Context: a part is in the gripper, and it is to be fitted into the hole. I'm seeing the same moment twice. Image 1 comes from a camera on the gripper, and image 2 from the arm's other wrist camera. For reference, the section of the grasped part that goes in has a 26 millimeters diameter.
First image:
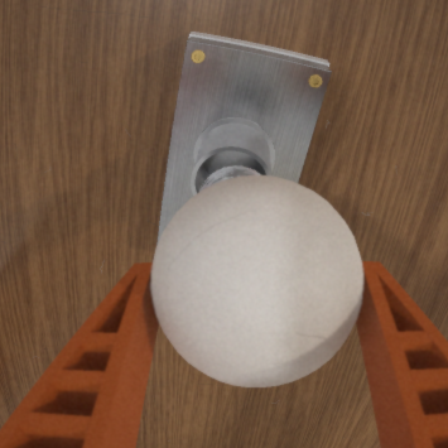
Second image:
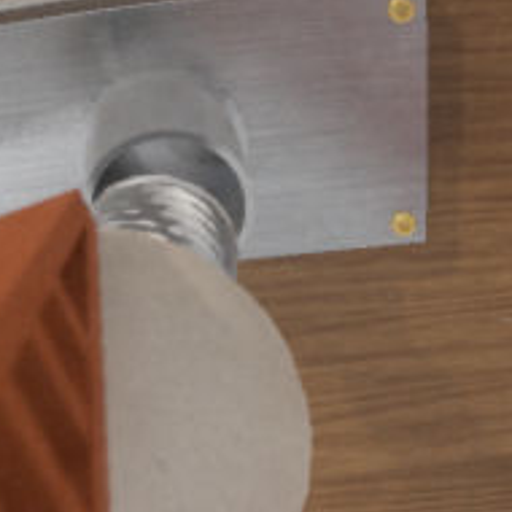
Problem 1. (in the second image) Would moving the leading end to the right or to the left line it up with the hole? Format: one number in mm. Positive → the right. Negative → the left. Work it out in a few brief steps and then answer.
Leading end at (160, 247), hole at (168, 210)
Gap along the axis ≈ 15.8 mm
Pushed straight in, it lands at (156, 204)
Its miss has a component of 11.5 px to the left
Scale that way ≈ 5.81 px/mm
Offset = 11.5 / 5.81 = 2.0 mm
Answer: 2.0
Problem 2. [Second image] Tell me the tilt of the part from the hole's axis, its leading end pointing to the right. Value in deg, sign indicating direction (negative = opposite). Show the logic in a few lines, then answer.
Leading end at (160, 247)
30 mm back along its center line: (128, 336)
If it were straight, that would be at (169, 352)
The difference has a component of 38.3 px to the left
At about 7.53 px/mm, that's 38.3 / 7.53 = 5.1 mm
Its tail end leans asin(5.1 / 30) = 10° that way, so its leading end points to the right
Answer: 10
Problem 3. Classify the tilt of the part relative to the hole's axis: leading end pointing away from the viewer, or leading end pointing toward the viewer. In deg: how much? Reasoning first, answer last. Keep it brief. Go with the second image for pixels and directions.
Leading end at (160, 247)
30 mm back along its center line: (128, 336)
If it were straight, that would be at (169, 352)
The difference has a component of 17.6 px toward the viewer
At about 6.27 px/mm, that's 17.6 / 6.27 = 2.8 mm
Its tail end leans asin(2.8 / 30) = 5° that way, so its leading end points away from the viewer
Answer: away, 5°
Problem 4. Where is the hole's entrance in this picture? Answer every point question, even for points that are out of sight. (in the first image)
(231, 184)
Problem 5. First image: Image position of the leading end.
(234, 200)
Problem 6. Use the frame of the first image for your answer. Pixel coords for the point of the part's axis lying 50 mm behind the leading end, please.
(253, 269)
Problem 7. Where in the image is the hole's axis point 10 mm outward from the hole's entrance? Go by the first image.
(230, 196)
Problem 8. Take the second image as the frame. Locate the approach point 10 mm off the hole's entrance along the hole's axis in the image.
(171, 237)
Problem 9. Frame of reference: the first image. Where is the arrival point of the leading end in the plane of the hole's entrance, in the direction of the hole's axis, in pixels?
(236, 180)
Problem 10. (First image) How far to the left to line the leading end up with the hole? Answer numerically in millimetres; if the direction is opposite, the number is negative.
1.7
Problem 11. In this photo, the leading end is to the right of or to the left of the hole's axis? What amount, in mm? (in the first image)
right, 1.7 mm
